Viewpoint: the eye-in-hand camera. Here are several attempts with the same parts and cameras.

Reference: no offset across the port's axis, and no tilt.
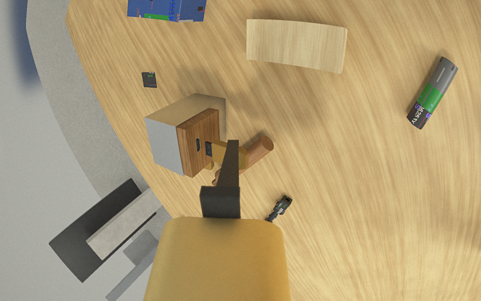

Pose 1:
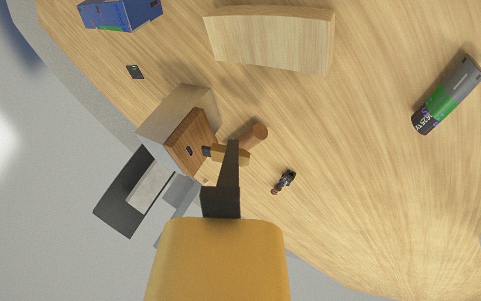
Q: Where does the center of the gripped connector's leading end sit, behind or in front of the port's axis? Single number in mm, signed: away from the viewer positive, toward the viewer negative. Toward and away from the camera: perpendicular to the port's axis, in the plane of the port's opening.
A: -10.2
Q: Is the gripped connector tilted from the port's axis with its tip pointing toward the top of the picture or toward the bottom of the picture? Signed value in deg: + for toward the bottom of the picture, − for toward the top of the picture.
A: 9
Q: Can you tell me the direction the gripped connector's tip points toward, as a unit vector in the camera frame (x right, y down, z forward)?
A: [-0.98, -0.20, 0.07]
